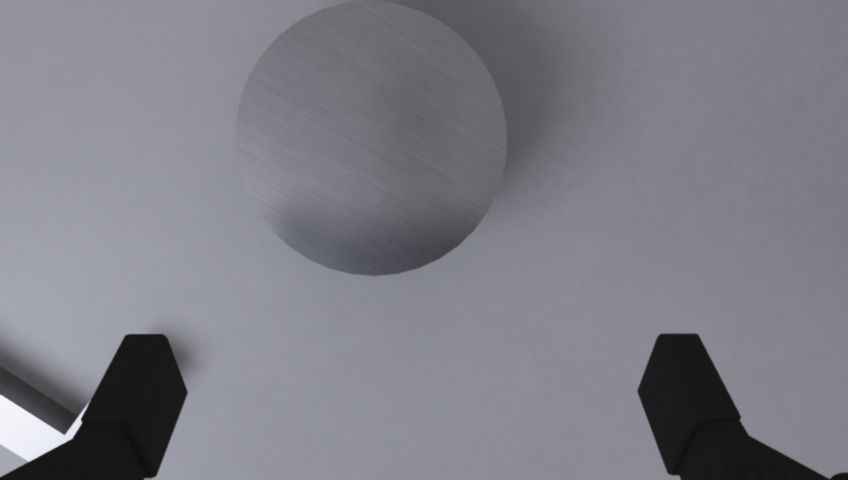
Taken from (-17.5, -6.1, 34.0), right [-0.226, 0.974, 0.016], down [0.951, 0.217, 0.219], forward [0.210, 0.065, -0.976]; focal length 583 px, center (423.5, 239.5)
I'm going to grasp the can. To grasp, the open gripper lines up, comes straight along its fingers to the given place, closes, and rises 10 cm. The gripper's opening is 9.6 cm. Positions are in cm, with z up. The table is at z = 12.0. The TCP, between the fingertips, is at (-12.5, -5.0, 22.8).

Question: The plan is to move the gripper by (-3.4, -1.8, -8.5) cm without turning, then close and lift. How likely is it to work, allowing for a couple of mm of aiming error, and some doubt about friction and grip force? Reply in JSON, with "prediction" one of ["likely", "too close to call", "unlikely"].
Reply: {"prediction": "likely"}

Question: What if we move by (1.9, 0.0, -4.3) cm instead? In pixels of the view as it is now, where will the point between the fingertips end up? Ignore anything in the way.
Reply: (398, 361)

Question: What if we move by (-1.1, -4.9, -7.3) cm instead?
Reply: (272, 203)

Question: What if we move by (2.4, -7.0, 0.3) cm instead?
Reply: (49, 408)

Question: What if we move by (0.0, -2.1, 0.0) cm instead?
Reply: (313, 343)

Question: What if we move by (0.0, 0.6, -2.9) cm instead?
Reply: (435, 320)

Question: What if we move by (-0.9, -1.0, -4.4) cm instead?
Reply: (385, 259)

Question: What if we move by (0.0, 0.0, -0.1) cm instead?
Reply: (414, 361)
